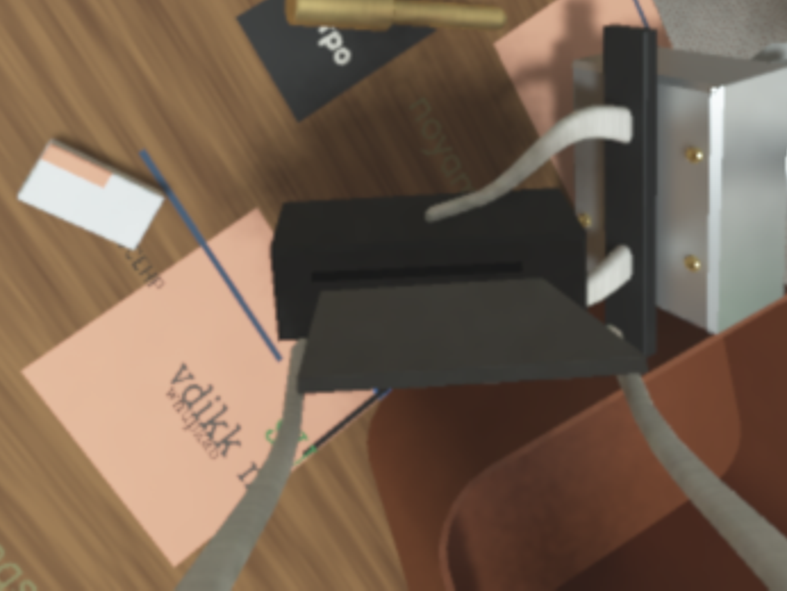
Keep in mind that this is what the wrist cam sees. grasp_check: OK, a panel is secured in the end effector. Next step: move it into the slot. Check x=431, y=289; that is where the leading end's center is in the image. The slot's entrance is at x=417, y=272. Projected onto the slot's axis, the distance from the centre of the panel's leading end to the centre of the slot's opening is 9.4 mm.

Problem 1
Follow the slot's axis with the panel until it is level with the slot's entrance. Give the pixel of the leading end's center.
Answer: x=429, y=270
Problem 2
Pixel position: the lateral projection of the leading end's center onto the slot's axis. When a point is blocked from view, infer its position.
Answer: x=419, y=291
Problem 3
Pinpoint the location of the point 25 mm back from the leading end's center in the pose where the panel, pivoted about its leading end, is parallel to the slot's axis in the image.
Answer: x=440, y=351
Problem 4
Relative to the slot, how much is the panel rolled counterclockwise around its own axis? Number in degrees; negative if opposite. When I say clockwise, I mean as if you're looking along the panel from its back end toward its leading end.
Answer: 0
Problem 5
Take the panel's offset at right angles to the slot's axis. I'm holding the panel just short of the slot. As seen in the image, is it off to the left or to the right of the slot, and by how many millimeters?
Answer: To the right, 2.9 mm
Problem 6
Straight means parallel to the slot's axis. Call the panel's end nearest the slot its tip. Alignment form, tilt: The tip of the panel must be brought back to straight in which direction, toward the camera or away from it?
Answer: The tip must be brought back 18° toward the camera.
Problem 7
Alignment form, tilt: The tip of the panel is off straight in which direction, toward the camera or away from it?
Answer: The tip is off straight by 18° away from the camera.
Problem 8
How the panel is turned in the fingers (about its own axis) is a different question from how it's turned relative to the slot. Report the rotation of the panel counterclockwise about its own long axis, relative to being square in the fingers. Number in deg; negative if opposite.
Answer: 0
